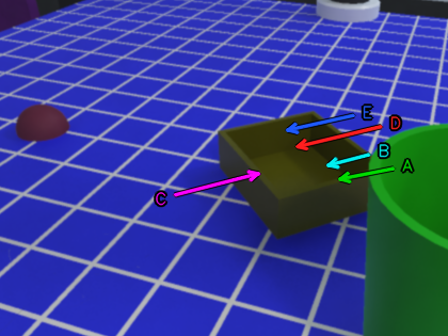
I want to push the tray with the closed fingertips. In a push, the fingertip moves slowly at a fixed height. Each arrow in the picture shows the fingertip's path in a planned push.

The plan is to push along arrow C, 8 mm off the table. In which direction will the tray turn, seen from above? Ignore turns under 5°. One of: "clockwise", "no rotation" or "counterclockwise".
clockwise
